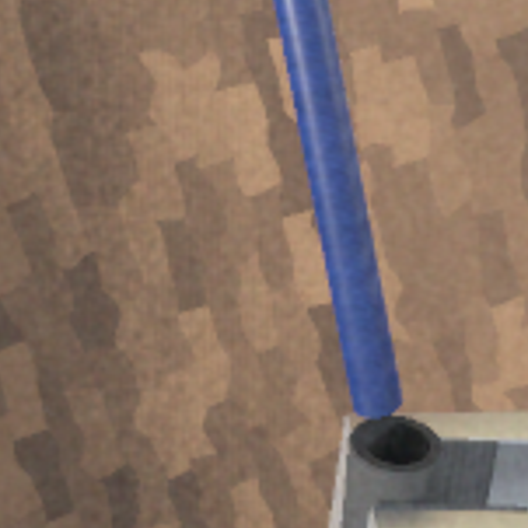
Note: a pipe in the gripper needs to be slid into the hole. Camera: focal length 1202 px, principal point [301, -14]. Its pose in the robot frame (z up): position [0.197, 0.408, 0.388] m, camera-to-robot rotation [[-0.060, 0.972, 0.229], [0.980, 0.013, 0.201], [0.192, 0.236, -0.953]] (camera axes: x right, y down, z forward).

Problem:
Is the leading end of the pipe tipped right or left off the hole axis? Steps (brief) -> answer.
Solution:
Leading end at [378, 403]
30 mm back along its center line: [333, 169]
If it were straight, that would be at [398, 173]
The difference has a component of 65.4 px left
At about 8.77 px/mm, that's 65.4 / 8.77 = 7.5 mm
Its back end leans asin(7.5 / 30) = 14° that way, so its leading end points right
=> Right
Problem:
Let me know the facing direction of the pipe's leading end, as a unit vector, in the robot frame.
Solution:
[0.97, 0.23, 0.09]
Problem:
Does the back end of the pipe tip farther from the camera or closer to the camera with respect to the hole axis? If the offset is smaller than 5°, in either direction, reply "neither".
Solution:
neither
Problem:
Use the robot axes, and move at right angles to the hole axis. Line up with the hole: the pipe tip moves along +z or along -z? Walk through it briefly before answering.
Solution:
Move right ≈ 2.6 mm, along [0.00, 0.95, 0.31]
Move farther from the camera ≈ -2.6 mm, along [-0.05, 0.31, -0.95]
z: 2.6 × 0.31 + -2.6 × -0.95 = 3.3 mm
=> +z
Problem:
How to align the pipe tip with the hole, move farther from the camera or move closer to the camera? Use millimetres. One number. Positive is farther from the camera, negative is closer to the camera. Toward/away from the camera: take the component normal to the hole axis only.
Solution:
-2.6
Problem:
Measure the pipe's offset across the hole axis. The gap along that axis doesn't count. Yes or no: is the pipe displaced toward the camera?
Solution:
No
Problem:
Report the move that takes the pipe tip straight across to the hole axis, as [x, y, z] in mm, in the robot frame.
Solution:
[0.1, 1.7, 3.2]
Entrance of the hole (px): [396, 442]
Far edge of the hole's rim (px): [398, 422]
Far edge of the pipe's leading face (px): [379, 389]
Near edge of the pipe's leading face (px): [376, 417]
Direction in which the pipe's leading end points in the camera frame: [0.18, 0.97, 0.19]
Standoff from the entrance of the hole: 3.2 mm
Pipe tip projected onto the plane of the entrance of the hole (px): [376, 426]
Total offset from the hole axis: 3.7 mm
